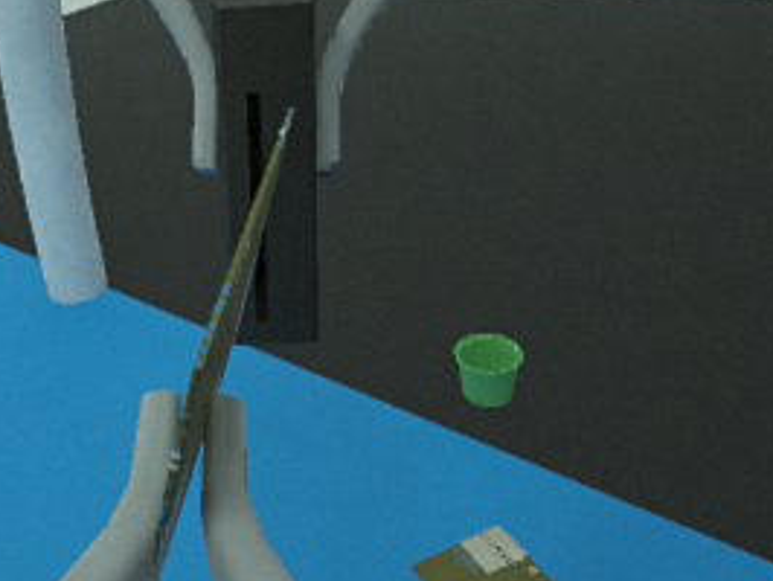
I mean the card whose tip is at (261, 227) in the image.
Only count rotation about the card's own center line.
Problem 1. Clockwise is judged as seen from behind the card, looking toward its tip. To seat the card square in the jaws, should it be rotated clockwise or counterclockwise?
counterclockwise
